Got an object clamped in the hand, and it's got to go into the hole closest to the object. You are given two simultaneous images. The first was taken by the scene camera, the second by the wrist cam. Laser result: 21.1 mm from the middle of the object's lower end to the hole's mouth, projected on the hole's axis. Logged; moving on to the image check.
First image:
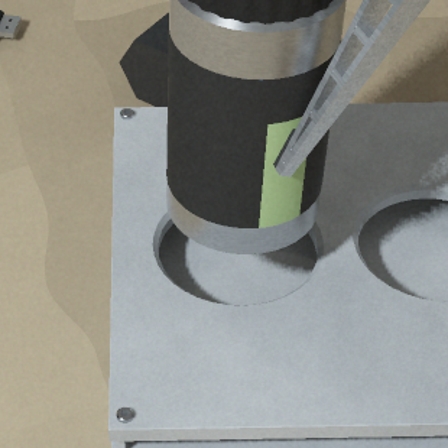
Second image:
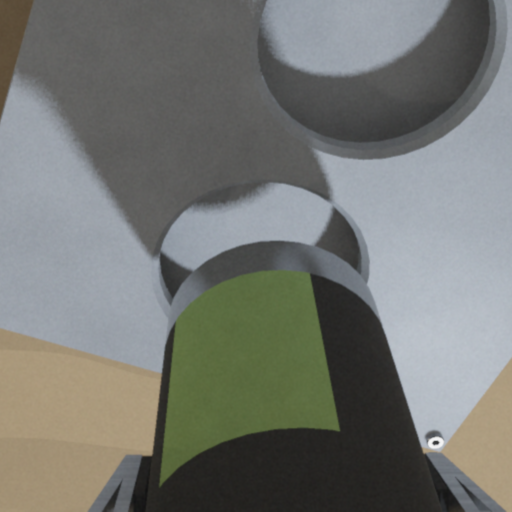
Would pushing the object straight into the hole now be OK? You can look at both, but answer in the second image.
No. Move the object 2 mm to the left. Then push it straight in.
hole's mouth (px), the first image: (238, 243)
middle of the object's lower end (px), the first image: (242, 205)
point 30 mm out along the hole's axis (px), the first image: (240, 183)
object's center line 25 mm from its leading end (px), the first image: (246, 152)
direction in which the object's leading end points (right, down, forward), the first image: [-0.01, 0.67, 0.74]
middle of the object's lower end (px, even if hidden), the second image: (272, 323)
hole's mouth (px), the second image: (260, 274)
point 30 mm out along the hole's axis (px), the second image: (266, 347)
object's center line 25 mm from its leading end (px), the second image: (279, 395)
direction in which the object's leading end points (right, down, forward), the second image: [-0.02, -0.40, 0.92]
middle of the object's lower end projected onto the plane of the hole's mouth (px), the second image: (267, 274)
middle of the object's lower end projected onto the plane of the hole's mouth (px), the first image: (240, 246)
